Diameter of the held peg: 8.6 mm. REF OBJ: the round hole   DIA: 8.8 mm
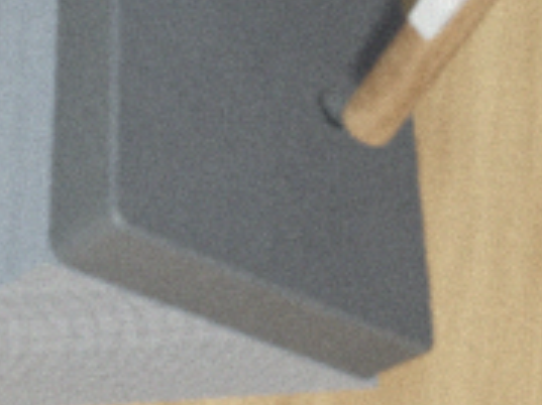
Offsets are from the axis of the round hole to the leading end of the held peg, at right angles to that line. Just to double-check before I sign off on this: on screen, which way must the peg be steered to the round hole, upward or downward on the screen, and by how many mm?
Upward, 5.3 mm
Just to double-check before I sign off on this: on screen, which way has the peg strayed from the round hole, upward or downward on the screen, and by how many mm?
Downward, 5.3 mm
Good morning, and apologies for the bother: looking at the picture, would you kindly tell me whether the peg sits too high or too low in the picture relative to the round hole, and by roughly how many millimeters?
Too low, by 5.3 mm
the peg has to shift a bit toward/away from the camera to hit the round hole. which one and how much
away, 43.0 mm
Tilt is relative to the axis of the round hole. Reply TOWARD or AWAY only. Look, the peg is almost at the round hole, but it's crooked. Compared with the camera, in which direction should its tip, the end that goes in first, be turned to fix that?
TOWARD
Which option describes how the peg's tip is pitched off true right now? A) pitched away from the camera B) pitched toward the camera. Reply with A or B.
A
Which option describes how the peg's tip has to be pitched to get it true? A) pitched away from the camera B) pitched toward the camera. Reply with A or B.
B
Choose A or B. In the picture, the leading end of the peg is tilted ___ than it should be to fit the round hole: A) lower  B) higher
A
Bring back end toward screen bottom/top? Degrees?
Toward screen bottom, 18°
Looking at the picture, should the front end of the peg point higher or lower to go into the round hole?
higher
